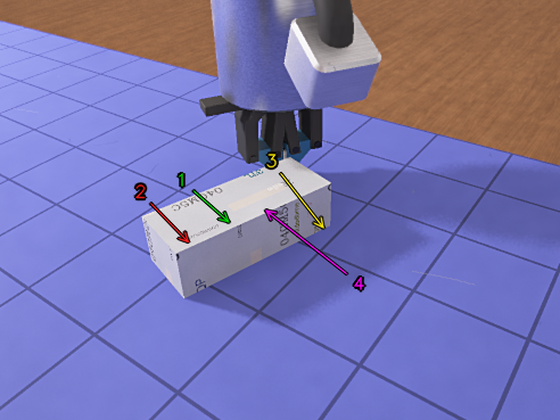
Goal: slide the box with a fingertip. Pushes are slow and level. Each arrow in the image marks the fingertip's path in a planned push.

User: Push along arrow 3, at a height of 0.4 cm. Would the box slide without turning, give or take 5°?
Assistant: No
